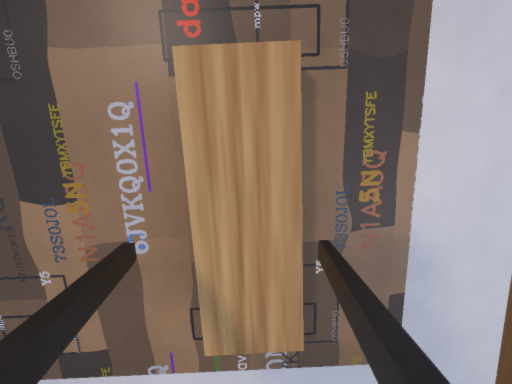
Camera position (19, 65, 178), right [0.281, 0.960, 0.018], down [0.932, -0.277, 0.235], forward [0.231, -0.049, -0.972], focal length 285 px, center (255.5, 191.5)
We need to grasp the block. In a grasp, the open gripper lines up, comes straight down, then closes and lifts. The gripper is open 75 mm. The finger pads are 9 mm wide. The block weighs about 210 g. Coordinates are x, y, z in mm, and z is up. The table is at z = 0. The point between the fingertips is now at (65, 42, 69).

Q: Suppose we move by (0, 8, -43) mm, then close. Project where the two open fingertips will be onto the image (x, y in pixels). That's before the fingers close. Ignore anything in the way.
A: (180, 213) and (315, 212)

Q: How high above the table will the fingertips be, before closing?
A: 26 mm

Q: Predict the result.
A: It's held firmly, and lifts cleanly.

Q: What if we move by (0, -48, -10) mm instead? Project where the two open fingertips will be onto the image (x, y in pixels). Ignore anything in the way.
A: (45, 268) and (211, 266)
